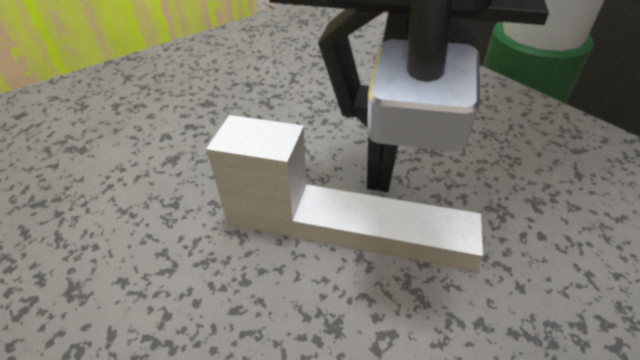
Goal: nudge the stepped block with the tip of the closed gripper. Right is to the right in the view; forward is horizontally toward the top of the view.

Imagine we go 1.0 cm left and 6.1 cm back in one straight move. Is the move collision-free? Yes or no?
No
